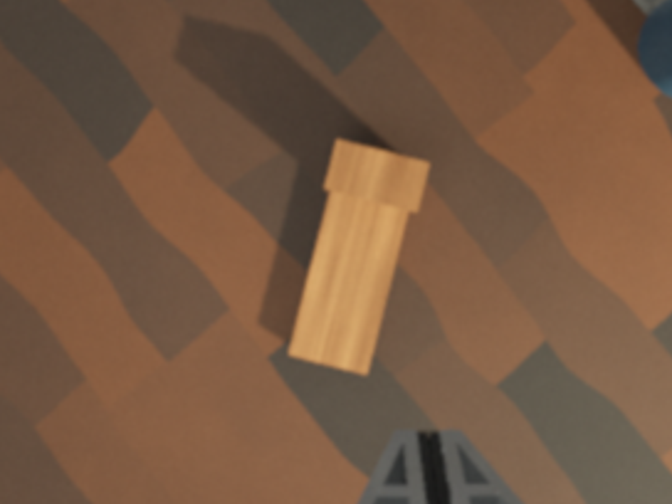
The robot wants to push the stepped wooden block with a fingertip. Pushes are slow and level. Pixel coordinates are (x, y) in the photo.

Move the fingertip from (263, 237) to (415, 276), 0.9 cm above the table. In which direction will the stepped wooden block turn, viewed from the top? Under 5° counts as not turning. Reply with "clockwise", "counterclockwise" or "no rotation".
counterclockwise

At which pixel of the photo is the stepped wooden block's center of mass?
(362, 229)
